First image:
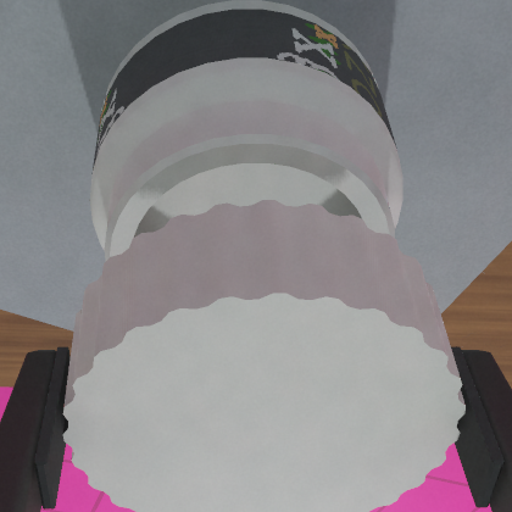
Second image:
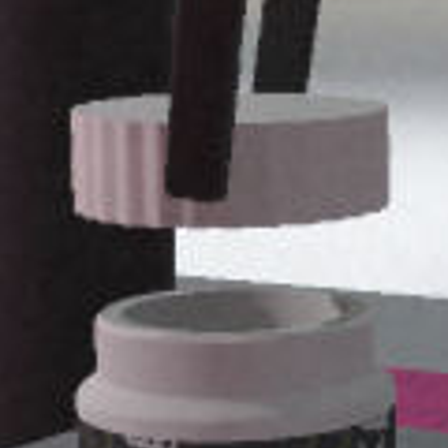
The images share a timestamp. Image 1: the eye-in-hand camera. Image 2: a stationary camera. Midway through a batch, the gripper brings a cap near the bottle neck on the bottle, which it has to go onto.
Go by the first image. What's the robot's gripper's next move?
It's lined up and straight, so push it straight on.
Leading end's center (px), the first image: [255, 345]
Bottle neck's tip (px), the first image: [249, 263]
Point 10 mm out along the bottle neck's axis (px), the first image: [252, 301]
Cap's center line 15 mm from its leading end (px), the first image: [260, 416]
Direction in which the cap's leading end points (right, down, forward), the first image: [-0.02, -0.73, 0.68]
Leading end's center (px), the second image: [233, 204]
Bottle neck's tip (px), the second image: [236, 309]
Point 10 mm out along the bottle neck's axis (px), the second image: [235, 258]
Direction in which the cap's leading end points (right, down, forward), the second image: [-0.01, 0.99, 0.16]
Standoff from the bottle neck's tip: 21 mm
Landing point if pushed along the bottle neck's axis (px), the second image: [235, 309]
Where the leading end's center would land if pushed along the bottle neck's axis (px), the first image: [249, 263]
